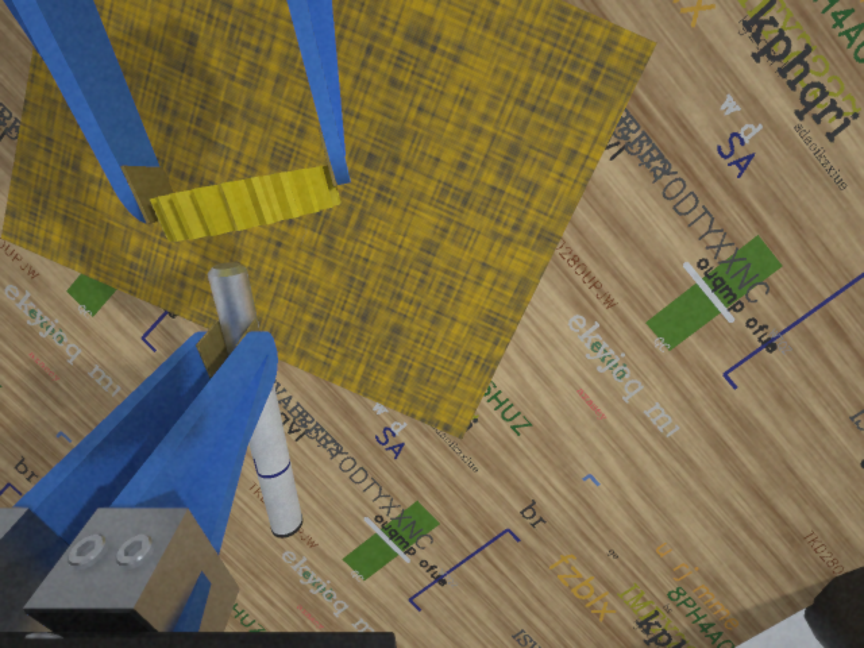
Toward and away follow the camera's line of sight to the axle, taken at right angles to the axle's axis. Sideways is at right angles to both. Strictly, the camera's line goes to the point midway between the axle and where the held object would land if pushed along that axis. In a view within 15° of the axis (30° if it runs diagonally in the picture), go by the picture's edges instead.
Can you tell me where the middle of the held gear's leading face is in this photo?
(260, 220)
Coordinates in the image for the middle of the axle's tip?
(226, 265)
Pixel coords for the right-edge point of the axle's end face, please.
(239, 264)
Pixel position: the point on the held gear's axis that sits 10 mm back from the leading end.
(248, 188)
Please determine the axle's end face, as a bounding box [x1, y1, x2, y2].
[212, 262, 239, 269]
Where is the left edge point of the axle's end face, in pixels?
(212, 267)
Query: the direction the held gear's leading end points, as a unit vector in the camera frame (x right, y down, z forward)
[0.18, 0.90, 0.39]
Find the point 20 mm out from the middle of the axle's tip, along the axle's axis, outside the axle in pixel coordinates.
(211, 204)
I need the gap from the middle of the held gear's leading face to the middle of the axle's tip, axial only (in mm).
14.8 mm
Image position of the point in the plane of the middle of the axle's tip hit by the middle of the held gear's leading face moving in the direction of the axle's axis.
(268, 264)
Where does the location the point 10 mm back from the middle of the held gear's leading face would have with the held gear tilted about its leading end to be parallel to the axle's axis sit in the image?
(254, 187)
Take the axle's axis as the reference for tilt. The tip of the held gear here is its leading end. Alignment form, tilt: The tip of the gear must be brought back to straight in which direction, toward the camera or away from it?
The tip must be brought back 6° away from the camera.
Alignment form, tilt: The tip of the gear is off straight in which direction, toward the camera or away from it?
The tip is off straight by 6° toward the camera.
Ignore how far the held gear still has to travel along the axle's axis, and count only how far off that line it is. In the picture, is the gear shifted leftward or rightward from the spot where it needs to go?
It's shifted rightward.
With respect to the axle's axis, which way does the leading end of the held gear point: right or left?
right
